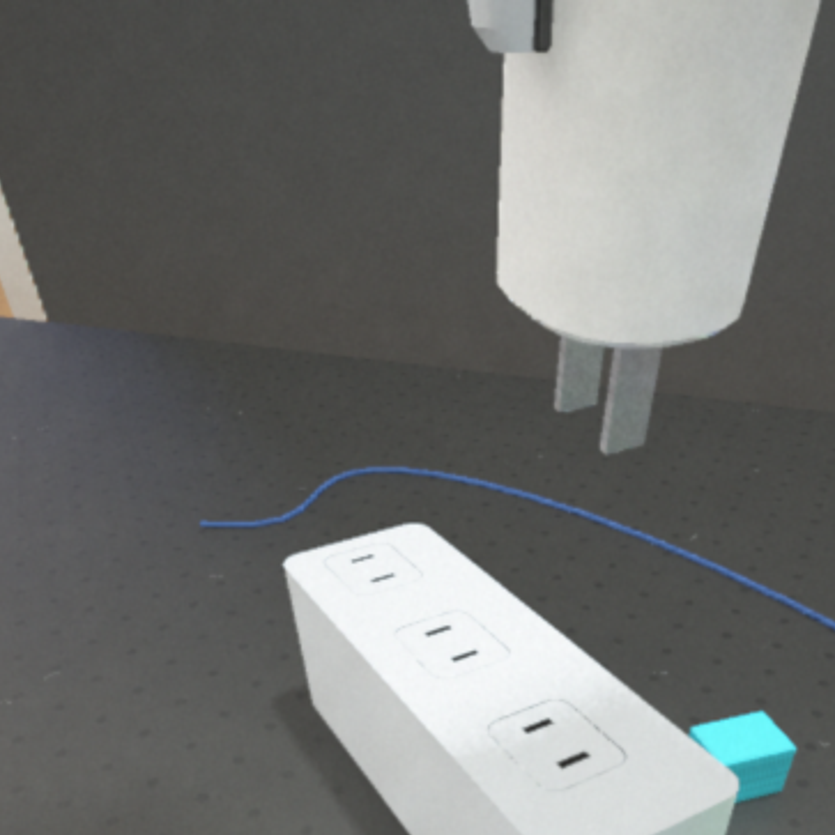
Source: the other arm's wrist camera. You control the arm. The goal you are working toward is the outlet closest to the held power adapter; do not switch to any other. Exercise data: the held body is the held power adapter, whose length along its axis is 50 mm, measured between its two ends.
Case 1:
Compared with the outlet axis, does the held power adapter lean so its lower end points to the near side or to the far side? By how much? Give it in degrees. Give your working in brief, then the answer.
If it were straight, the held power adapter would be seen about 71° from end-on
It's seen about 64° from end-on
Its tail end leans 71 - 64 = 7° to the near side, so its lower end points to the far side
Answer: 7° to the far side
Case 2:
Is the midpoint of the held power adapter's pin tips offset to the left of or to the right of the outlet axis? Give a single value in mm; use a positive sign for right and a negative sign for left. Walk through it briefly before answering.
Lower end at [597, 428], outlet at [555, 742]
Gap along the axis ≈ 61.8 mm
Pushed straight in, it lands at [570, 757]
Its miss has a component of 15.9 px right
Scale that way ≈ 4.99 px/mm
Offset = 15.9 / 4.99 = 3.2 mm
Answer: 3.2
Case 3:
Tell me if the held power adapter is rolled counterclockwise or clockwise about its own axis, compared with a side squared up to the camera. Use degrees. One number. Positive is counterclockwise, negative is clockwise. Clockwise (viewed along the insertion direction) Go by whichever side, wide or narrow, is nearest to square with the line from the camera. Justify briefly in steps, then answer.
Across its lower end, its midline runs from [578, 432] to [616, 423]
Square to the camera, that would run from [575, 425] to [619, 430]
So it's rolled about 35° counterclockwise
Answer: 35
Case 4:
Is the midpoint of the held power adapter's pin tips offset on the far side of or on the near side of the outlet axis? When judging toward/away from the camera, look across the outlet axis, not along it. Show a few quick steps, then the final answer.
Lower end at [597, 428], outlet at [555, 742]
Gap along the axis ≈ 61.8 mm
Pushed straight in, it lands at [570, 757]
Its miss has a component of 14.0 px to the near side
Scale that way ≈ 3.2 px/mm
Offset = 14.0 / 3.2 = 4.4 mm
Answer: Near side
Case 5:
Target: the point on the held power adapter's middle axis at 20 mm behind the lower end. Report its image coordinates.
[620, 265]
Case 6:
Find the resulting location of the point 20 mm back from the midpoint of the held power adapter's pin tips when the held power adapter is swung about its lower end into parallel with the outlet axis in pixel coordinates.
[611, 258]
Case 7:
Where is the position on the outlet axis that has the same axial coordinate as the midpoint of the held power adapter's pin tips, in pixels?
[576, 416]
